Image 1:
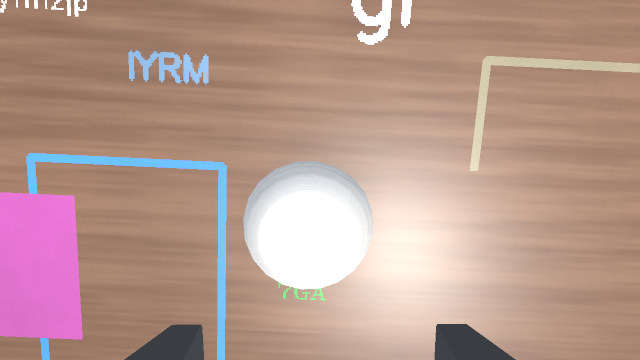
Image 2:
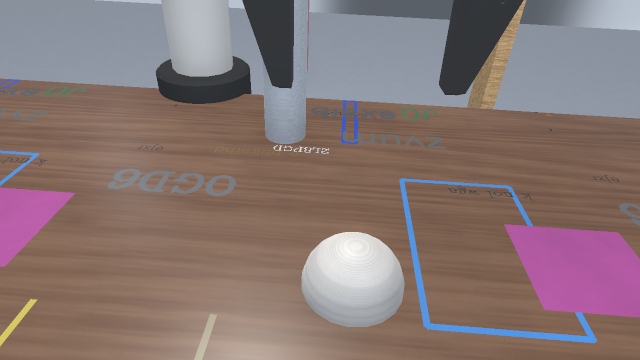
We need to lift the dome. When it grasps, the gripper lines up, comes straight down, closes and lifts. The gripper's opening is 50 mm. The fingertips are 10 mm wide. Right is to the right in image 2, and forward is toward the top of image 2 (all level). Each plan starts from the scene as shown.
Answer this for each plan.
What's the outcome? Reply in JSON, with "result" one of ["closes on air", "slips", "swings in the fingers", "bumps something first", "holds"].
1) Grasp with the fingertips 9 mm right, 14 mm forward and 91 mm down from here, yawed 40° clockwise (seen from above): {"result": "slips"}
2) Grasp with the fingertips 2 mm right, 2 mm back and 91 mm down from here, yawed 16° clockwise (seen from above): {"result": "slips"}
